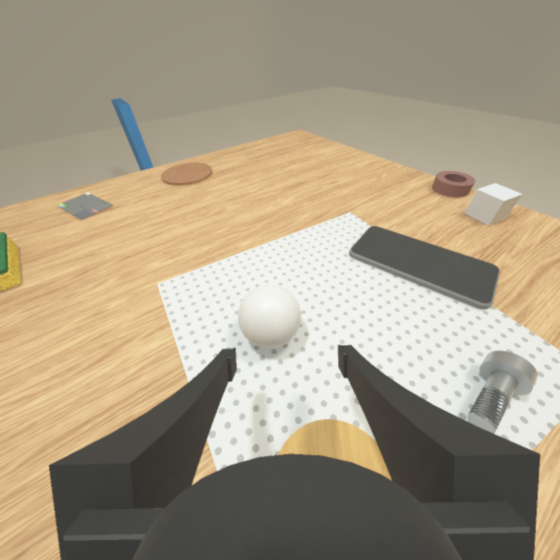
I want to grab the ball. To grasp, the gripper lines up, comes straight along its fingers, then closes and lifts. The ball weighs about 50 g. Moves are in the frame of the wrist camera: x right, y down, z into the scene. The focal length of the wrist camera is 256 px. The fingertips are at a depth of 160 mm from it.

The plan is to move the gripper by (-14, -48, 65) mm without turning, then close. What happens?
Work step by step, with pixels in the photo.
Open fingertips: (232, 280) and (304, 278)
Their height above the table: 46 mm
Way in: clear.
The fingers overlap it by 20 mm from their tips.
They meet a corner or a slope.
That's too steep for friction to hold.
Answer: It slips out as the fingers close.

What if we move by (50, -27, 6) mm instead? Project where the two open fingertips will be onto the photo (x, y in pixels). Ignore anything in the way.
(315, 313) and (412, 310)

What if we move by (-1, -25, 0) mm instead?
(235, 318) and (336, 315)

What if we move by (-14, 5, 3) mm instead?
(215, 365) and (314, 362)
